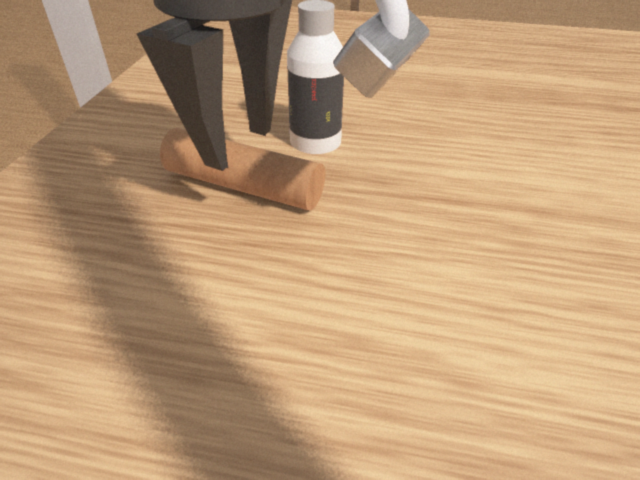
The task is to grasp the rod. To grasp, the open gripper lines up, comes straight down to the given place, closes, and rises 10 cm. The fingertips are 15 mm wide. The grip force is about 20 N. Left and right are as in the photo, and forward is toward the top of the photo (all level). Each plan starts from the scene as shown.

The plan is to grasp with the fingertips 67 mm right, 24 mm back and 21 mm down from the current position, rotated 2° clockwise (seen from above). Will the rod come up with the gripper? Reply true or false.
false

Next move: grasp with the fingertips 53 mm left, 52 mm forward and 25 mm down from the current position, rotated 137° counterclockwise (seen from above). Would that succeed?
No

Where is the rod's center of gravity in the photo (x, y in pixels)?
(241, 167)
